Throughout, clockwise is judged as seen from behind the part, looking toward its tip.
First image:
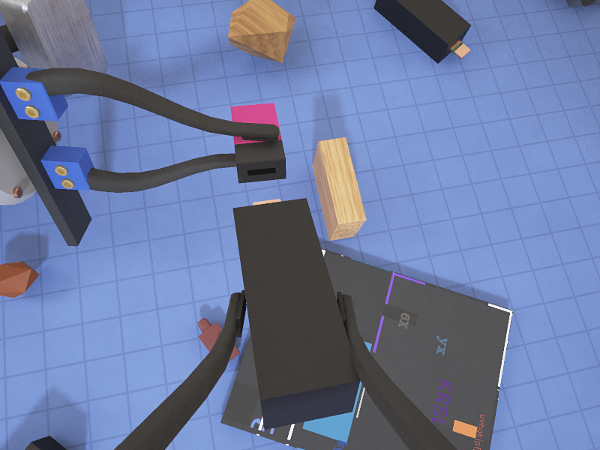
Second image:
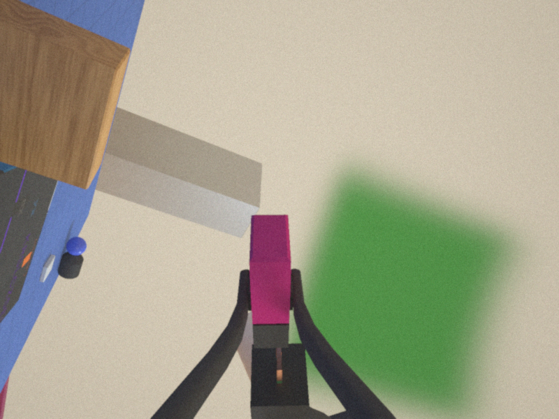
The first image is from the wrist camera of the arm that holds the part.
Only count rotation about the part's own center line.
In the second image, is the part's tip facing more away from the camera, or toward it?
toward
